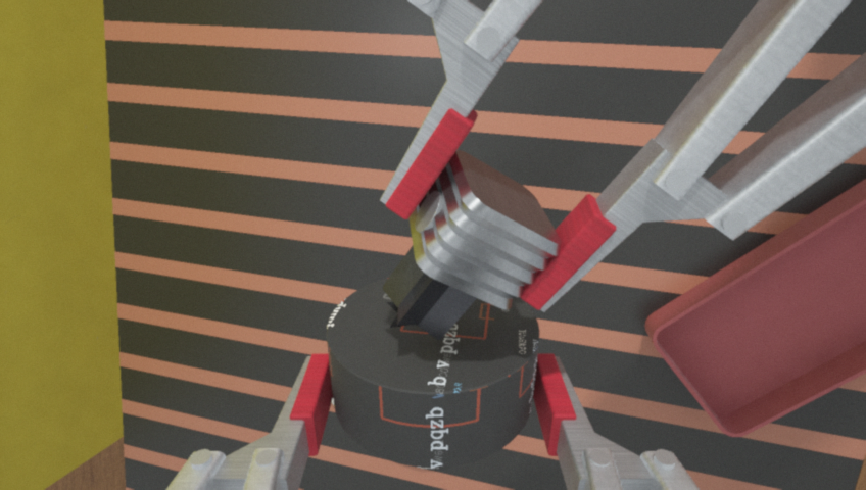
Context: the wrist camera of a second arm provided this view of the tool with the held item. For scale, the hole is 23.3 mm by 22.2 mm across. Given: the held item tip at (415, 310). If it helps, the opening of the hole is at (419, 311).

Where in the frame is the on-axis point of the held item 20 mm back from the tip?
(457, 257)
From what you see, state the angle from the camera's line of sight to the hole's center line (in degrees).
57.5
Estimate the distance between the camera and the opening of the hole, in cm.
15.3 cm
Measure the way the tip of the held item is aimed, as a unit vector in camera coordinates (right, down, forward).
[-0.55, 0.72, 0.43]
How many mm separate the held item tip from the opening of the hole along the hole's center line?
11.5 mm
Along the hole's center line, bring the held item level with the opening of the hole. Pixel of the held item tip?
(415, 345)
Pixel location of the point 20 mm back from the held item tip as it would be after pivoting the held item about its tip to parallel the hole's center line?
(413, 242)
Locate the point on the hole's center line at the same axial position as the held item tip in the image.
(419, 279)
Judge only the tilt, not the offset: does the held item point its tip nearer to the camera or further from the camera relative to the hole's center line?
further
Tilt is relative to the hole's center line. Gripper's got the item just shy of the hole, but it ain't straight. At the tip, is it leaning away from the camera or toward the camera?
Away
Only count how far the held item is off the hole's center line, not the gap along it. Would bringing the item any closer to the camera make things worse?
Yes
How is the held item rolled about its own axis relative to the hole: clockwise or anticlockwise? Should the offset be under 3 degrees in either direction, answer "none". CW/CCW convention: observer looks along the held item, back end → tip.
anticlockwise
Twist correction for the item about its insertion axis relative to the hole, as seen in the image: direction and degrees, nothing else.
clockwise 19.2°
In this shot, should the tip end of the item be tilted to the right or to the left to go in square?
It should be tilted to the right.
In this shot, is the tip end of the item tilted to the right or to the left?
It's tilted to the left.
